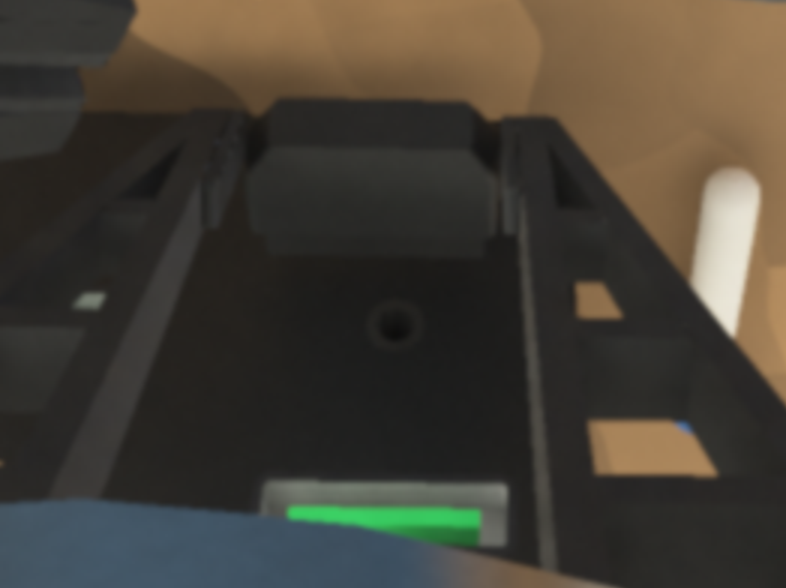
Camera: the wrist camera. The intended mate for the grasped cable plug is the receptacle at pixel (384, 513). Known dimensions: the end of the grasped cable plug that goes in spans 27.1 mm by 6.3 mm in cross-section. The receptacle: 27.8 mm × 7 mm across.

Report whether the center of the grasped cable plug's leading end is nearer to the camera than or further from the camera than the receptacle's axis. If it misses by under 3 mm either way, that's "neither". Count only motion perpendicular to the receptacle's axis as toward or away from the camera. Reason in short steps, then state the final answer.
Leading end at [377, 235], receptacle at [384, 513]
Gap along the axis ≈ 5.5 mm
Pushed straight in, it lands at [378, 260]
Its miss has a component of 252.2 px further from the camera
Scale that way ≈ 7.58 px/mm
Offset = 252.2 / 7.58 = 33.3 mm
Answer: further
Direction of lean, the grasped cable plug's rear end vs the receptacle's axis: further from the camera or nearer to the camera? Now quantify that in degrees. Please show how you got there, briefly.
Leading end at [377, 235]
20 mm back along its center line: [372, 145]
If it were straight, that would be at [374, 136]
The difference has a component of 8.7 px nearer to the camera
At about 6.82 px/mm, that's 8.7 / 6.82 = 1.3 mm
Its rear end leans asin(1.3 / 20) = 4° that way, so its leading end points further from the camera
Answer: nearer, 4 degrees
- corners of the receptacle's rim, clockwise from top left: [264, 481], [507, 484], [507, 546], [256, 542]
